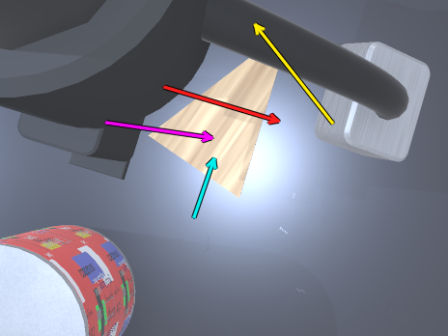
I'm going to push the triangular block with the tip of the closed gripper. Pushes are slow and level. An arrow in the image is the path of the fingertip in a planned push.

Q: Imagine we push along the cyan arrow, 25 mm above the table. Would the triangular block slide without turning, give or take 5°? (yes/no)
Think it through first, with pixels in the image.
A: The push goes from (194, 217) to (213, 159).
In the image, it goes mostly up.
The center of mass is at (227, 122).
The push's line passes through the center of mass.
Pushing up, through the center of mass, slides it with almost no turn.
Answer: yes
